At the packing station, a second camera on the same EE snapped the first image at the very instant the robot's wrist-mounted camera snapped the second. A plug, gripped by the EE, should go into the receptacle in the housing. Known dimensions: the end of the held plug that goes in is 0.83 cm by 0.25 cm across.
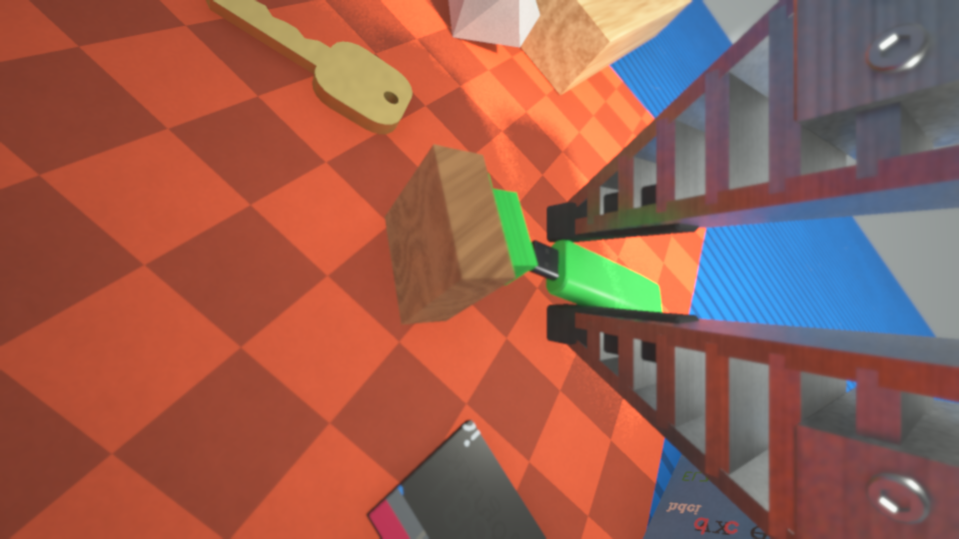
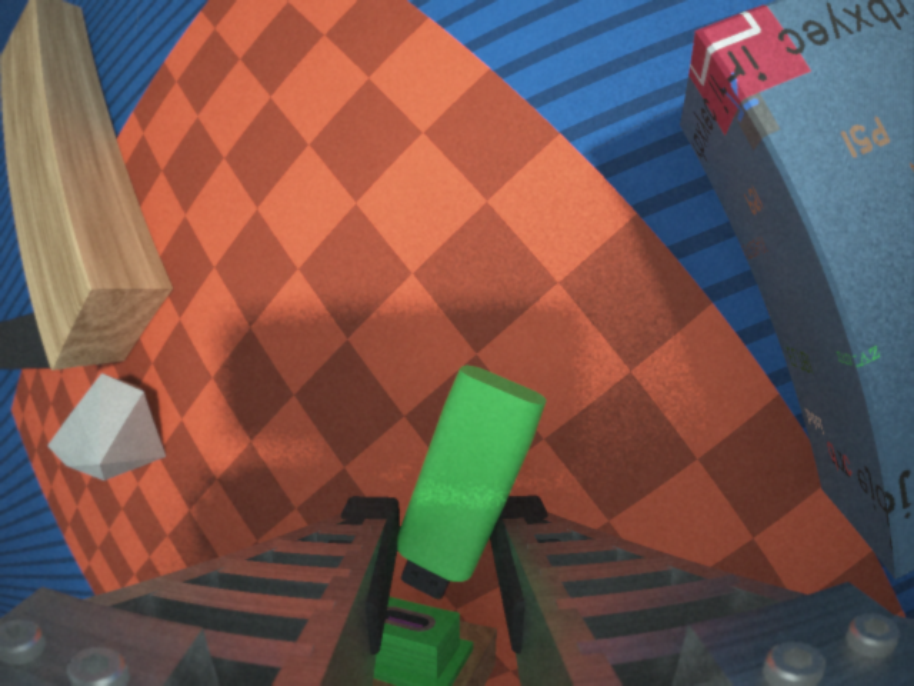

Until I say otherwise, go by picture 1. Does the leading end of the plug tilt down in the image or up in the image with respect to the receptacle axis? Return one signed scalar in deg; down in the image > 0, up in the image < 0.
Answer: -18

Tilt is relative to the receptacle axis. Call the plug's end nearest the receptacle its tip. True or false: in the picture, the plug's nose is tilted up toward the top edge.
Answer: True

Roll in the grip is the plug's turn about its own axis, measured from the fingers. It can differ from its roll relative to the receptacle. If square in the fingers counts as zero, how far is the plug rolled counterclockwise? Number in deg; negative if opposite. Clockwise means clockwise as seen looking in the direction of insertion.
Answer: -22

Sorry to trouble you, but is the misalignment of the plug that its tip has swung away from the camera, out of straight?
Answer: Yes

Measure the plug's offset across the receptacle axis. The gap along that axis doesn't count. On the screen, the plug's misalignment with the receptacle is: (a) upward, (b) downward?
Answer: (b) downward

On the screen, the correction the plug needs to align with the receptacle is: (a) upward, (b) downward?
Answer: (a) upward

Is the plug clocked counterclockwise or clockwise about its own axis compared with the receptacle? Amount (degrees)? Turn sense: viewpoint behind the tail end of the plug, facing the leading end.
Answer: counterclockwise, 2 degrees
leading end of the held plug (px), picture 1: (531, 255)
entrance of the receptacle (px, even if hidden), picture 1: (511, 239)
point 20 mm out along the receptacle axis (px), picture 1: (574, 244)
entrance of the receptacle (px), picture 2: (405, 618)
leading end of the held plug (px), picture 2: (421, 587)
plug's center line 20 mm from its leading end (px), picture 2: (458, 497)
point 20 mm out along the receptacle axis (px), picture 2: (400, 521)
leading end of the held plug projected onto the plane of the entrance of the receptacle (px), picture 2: (422, 616)
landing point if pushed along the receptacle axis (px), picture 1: (509, 254)

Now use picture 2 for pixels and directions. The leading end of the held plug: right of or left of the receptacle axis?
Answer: right

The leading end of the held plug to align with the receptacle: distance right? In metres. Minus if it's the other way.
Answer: -0.003
